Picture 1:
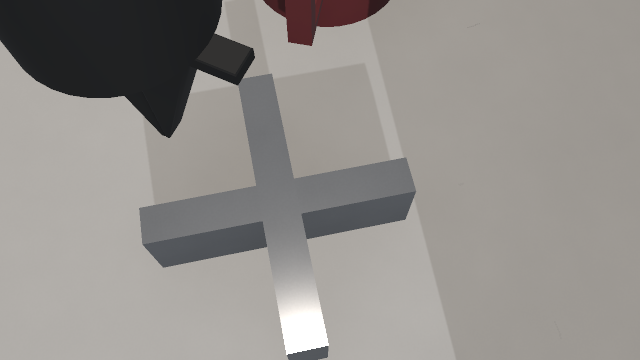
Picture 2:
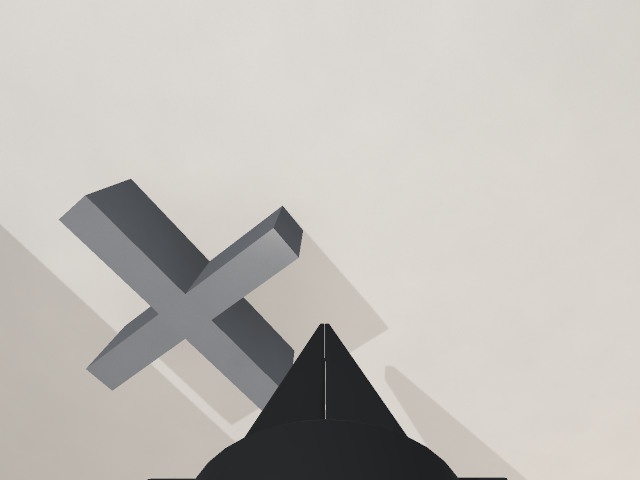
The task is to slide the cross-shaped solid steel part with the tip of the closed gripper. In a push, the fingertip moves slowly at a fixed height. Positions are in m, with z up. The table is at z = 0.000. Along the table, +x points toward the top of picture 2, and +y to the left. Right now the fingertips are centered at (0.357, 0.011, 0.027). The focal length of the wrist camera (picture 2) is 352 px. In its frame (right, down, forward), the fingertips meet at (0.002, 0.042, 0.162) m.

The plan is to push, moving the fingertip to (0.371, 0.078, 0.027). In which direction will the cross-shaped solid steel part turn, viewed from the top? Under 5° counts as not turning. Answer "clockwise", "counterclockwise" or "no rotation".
no rotation
